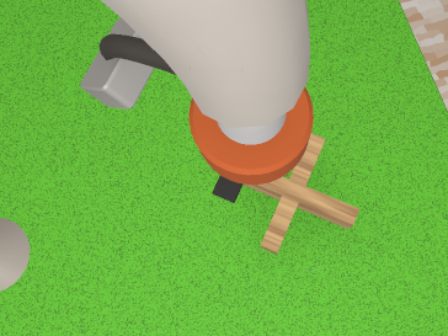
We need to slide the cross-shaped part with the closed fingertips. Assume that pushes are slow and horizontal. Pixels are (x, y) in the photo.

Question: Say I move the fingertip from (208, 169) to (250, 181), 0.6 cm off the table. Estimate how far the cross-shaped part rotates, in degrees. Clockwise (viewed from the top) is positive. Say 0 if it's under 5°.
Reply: 0
